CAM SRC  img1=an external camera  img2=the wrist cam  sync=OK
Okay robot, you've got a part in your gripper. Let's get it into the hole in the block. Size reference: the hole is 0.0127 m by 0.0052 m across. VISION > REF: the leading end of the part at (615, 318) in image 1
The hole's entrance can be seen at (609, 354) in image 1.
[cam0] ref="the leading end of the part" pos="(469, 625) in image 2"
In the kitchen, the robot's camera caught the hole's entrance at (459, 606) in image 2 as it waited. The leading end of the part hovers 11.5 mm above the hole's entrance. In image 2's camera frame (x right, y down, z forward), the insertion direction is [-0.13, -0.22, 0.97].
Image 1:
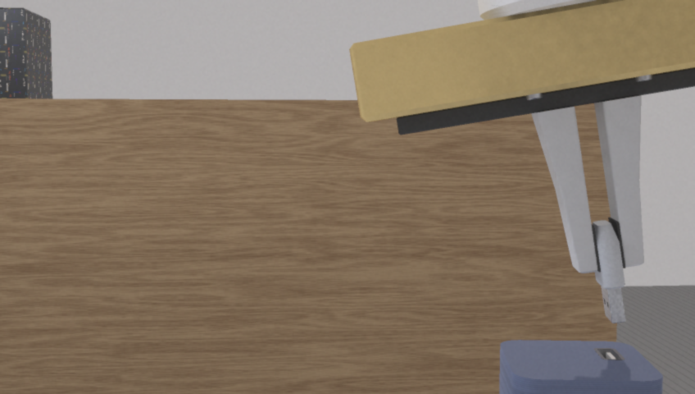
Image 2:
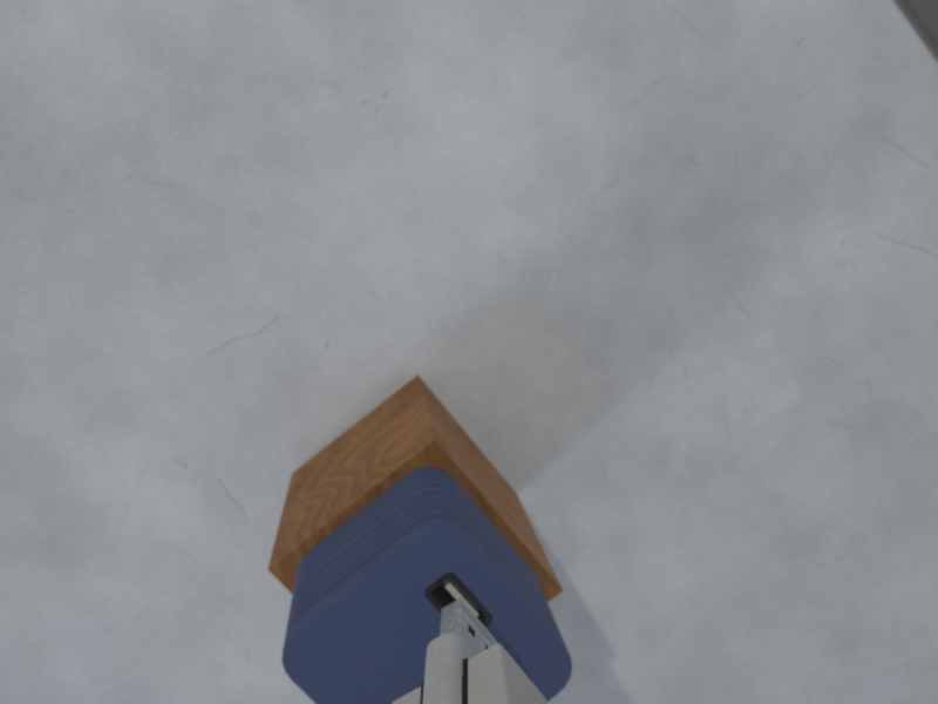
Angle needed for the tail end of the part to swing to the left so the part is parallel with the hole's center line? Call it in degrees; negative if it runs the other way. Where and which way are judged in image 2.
-9
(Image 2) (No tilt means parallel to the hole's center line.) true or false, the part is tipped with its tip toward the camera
true
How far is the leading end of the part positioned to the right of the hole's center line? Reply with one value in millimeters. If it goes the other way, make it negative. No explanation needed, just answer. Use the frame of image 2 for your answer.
1.1
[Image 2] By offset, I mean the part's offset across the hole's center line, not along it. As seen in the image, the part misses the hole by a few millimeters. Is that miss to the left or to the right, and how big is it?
To the right, 1.1 mm
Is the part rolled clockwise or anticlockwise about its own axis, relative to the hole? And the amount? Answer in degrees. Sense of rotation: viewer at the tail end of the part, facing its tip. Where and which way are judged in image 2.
2° clockwise
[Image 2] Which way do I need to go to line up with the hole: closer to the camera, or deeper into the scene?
Deeper into the scene.
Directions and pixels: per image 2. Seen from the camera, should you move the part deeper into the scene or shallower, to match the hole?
Deeper
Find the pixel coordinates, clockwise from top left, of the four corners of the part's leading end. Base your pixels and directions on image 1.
(605, 315), (618, 313), (626, 321), (612, 323)
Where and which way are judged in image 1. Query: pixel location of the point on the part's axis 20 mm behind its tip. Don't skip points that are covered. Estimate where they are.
(607, 259)
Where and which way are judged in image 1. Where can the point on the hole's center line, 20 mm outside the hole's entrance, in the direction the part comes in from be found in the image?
(610, 294)
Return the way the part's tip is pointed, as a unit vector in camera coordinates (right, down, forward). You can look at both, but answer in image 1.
[0.16, 0.98, 0.08]
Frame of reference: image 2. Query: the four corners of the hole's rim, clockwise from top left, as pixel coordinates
(429, 592), (449, 576), (488, 619), (467, 635)
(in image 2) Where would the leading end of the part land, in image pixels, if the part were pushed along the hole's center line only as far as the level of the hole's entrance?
(461, 591)
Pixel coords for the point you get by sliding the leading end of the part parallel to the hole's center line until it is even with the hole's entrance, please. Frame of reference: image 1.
(614, 352)
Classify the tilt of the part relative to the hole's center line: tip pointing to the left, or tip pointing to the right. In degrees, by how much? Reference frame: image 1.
9° right
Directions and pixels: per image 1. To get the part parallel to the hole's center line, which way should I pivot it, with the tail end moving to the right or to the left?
Right
